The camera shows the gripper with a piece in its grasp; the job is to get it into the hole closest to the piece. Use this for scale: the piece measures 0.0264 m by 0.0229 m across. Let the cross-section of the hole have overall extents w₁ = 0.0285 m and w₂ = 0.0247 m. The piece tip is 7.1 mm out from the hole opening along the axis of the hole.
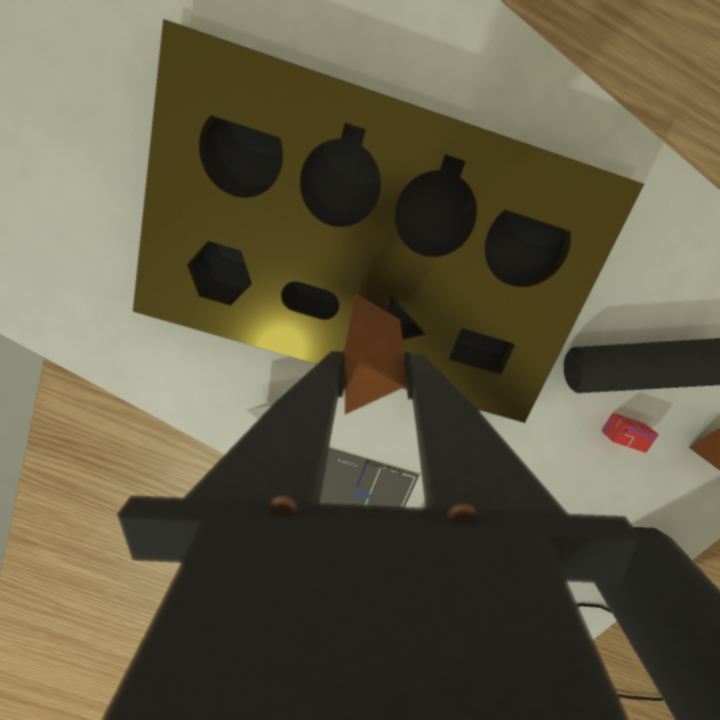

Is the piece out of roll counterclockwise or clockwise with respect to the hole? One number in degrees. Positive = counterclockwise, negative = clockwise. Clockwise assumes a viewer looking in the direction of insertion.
+16.0
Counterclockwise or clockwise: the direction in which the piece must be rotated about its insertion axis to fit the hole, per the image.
clockwise
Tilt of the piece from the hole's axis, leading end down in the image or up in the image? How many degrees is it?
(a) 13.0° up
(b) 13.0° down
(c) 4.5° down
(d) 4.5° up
d
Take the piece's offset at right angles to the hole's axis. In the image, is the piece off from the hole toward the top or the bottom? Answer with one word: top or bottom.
top
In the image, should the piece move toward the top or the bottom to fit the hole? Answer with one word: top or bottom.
bottom
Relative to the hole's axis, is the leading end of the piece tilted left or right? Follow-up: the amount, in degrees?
right, 1.3°
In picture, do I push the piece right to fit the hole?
Yes
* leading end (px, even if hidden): [370, 318]
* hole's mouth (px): [397, 326]
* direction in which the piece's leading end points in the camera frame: [0.04, -0.42, 0.91]
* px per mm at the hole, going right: 1.9
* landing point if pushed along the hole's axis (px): [370, 314]
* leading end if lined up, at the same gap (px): [398, 330]
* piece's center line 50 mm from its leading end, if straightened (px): [370, 348]
